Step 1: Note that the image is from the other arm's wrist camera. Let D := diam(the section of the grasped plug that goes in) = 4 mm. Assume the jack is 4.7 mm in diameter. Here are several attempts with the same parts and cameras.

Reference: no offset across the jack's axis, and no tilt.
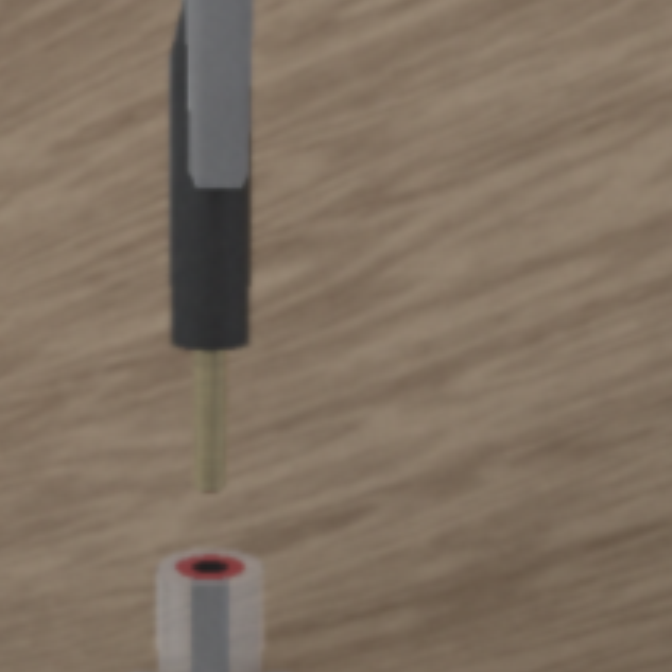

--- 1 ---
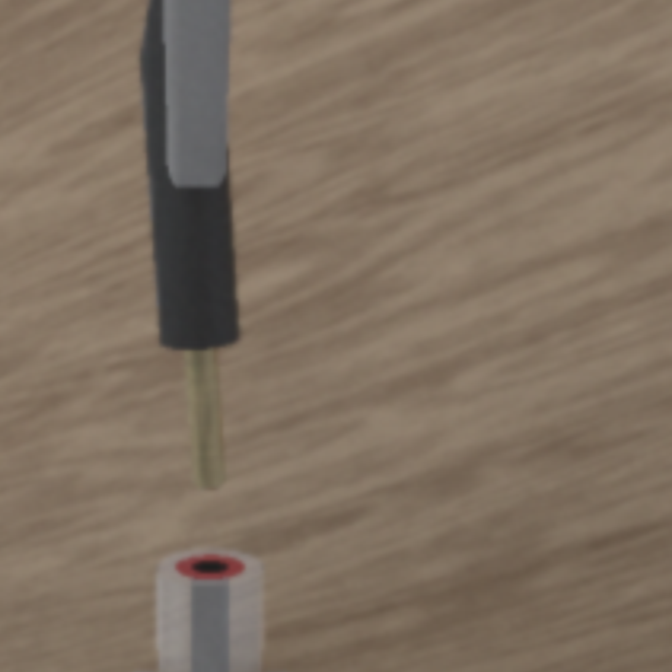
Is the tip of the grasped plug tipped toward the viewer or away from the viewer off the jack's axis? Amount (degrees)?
Away, 2°
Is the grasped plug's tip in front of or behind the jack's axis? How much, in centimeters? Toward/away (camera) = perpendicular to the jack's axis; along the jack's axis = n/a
0.0 cm
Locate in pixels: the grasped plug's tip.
[210, 486]

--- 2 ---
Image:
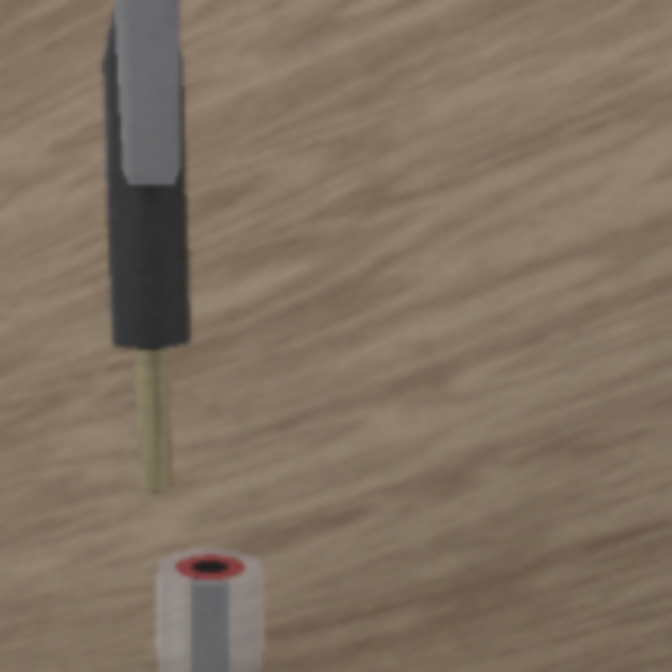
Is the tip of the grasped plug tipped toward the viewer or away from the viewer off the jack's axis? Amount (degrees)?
Toward, 3°
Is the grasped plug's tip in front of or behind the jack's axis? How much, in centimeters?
0.0 cm
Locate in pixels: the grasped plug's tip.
[156, 491]

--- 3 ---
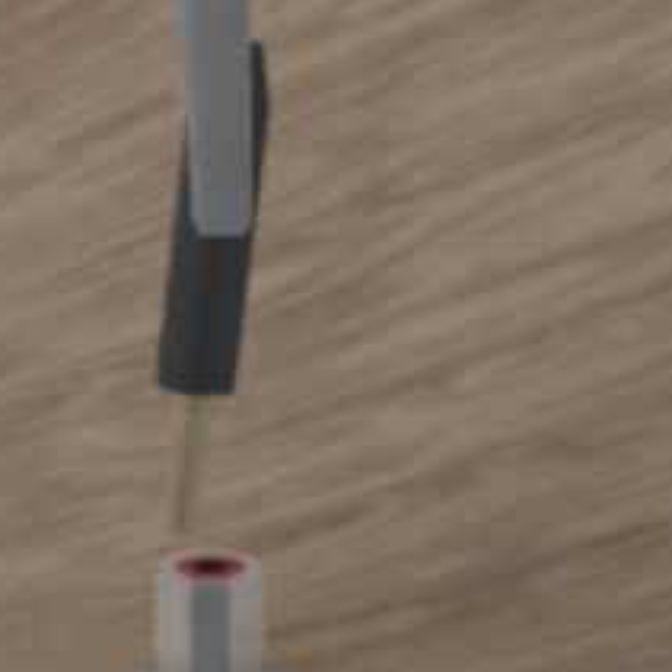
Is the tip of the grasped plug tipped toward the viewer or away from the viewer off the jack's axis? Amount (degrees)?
0°
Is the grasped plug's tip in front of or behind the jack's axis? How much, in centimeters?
In front, 0.2 cm
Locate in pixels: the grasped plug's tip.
[177, 531]

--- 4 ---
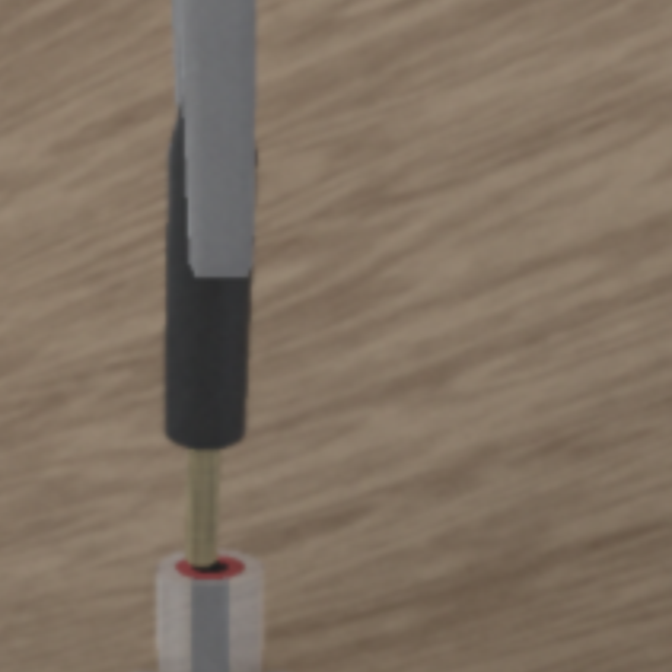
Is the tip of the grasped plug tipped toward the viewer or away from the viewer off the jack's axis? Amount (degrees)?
Away, 14°
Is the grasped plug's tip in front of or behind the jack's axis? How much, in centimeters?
In front, 0.2 cm
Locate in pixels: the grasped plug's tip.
[201, 560]

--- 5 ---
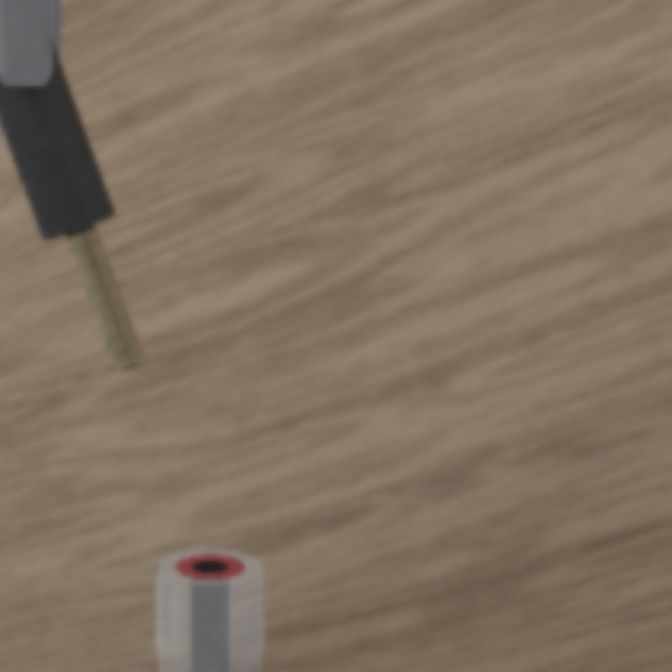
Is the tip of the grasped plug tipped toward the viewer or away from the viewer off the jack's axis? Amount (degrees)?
Toward, 1°
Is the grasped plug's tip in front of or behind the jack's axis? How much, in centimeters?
Behind, 0.6 cm
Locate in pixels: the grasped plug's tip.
[131, 366]

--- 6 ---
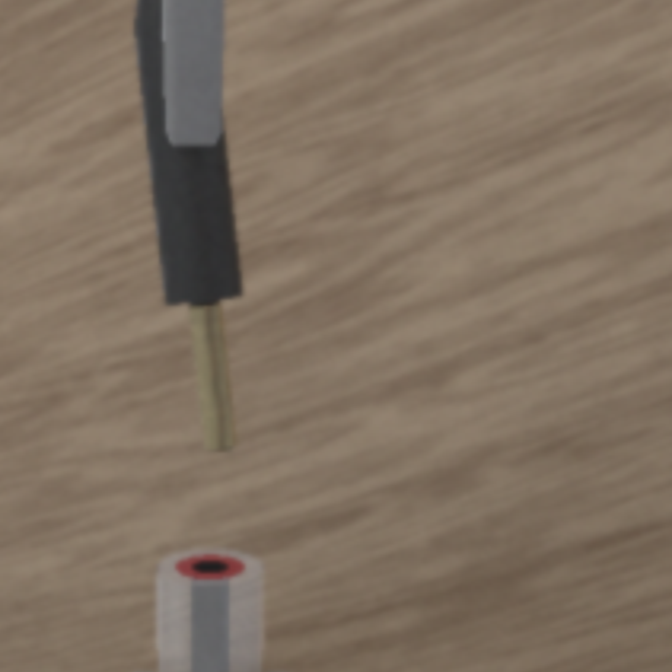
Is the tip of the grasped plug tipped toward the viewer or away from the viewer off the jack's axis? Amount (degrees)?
Toward, 6°
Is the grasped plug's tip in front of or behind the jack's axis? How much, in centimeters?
0.0 cm
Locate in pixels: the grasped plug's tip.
[221, 450]

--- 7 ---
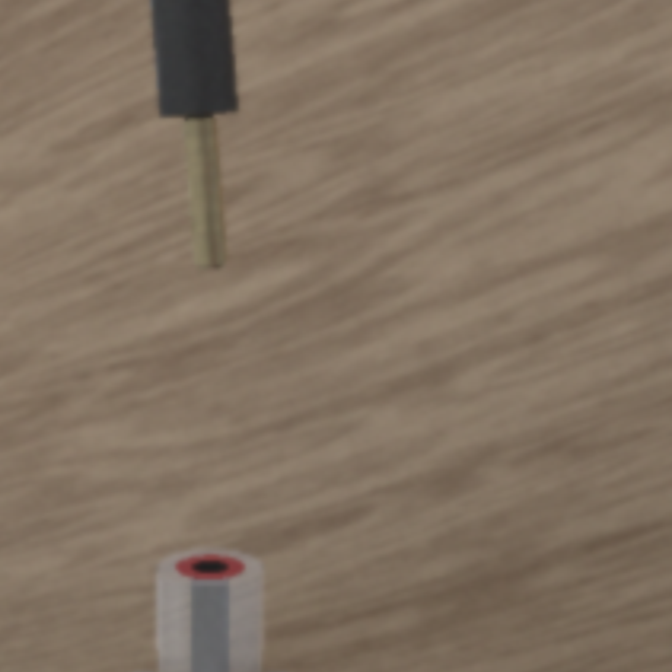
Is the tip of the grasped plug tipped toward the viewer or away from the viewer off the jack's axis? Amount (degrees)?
Toward, 5°
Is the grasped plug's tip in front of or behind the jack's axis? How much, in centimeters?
Behind, 0.2 cm
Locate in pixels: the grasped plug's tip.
[211, 268]
